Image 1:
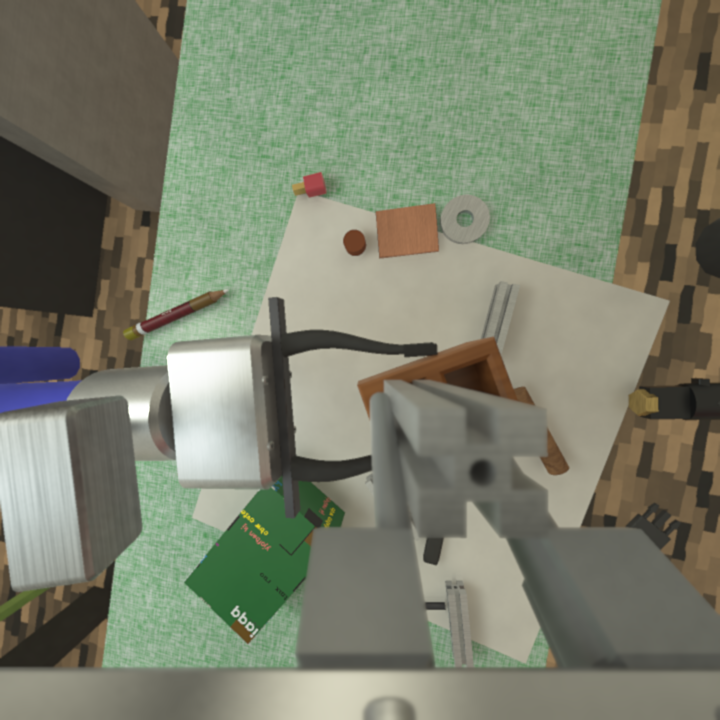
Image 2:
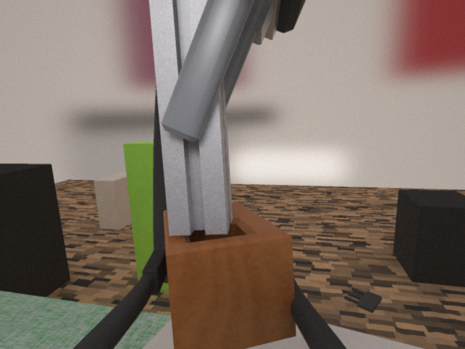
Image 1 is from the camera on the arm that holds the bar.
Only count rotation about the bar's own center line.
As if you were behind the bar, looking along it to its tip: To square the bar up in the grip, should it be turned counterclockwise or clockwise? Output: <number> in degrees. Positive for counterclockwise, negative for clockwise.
0
